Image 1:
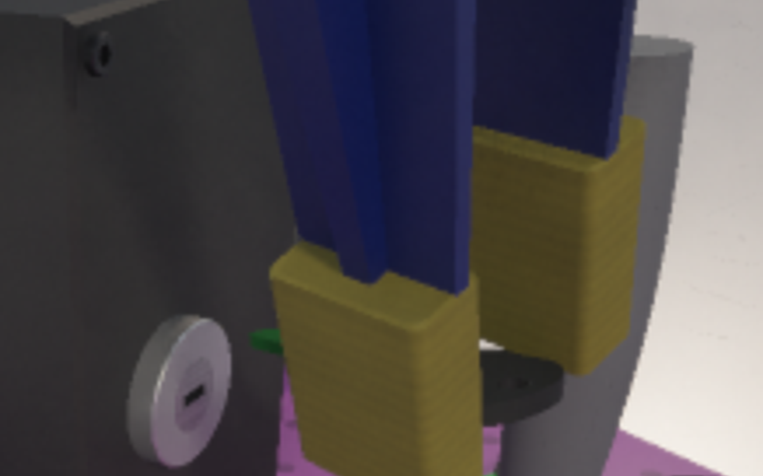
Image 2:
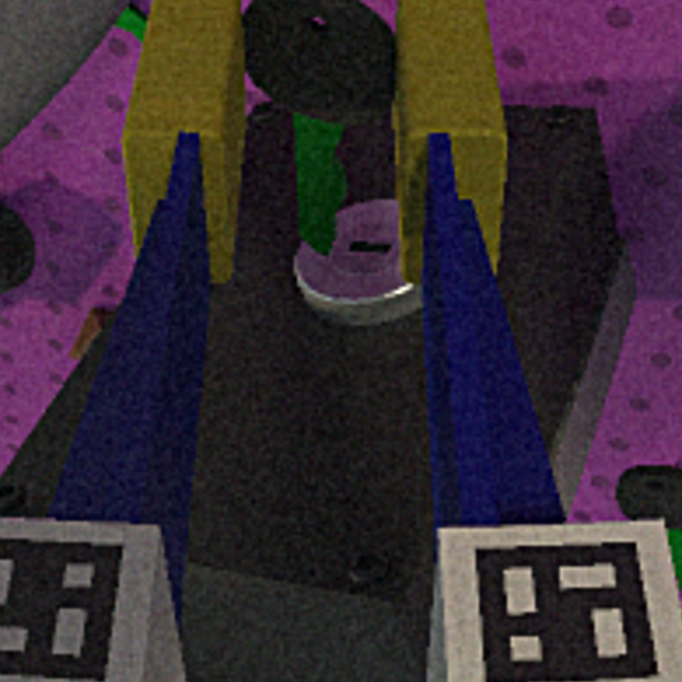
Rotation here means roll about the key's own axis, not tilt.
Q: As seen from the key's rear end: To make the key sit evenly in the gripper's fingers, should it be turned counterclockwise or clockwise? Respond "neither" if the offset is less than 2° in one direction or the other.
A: Counterclockwise

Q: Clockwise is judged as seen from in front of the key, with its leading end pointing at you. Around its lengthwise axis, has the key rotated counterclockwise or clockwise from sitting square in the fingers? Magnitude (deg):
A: 20° counterclockwise
